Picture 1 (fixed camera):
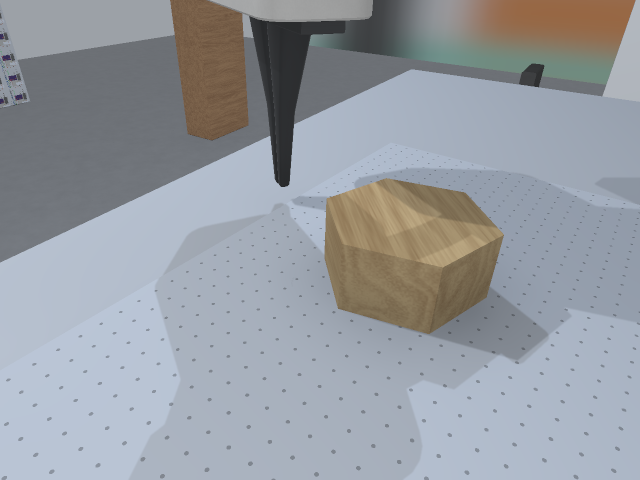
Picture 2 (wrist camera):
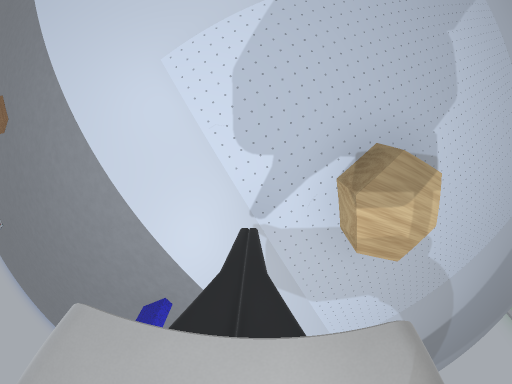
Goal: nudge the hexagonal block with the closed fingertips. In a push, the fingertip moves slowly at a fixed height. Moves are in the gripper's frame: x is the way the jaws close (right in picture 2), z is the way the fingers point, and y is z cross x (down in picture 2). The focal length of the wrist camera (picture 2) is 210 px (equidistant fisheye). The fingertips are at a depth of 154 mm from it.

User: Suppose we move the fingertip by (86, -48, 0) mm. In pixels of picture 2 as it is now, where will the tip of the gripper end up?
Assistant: (366, 169)

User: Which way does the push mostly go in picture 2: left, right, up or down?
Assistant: right

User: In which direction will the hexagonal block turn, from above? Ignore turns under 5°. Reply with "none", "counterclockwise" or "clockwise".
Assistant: clockwise
